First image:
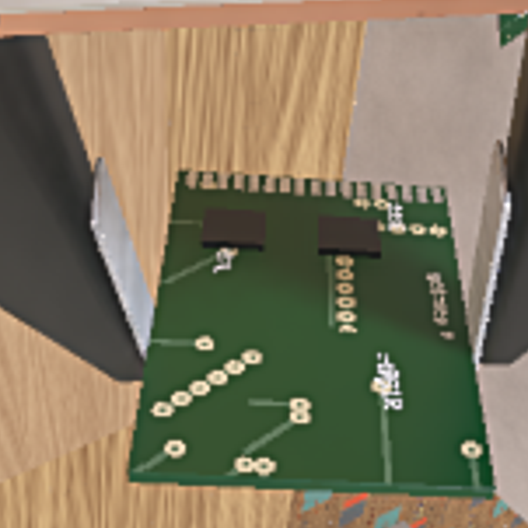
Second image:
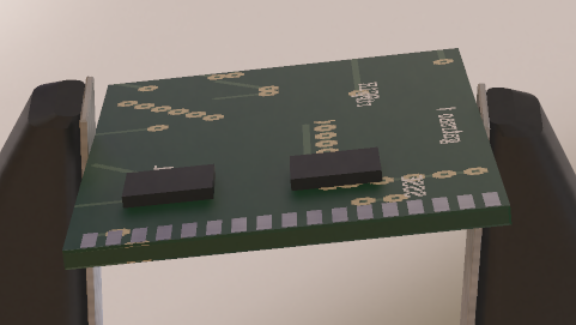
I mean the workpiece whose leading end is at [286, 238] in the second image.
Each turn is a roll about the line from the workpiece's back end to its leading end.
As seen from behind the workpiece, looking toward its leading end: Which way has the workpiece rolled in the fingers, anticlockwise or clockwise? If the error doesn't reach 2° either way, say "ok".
clockwise
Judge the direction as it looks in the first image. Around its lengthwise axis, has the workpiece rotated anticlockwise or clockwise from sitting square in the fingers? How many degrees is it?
7° clockwise
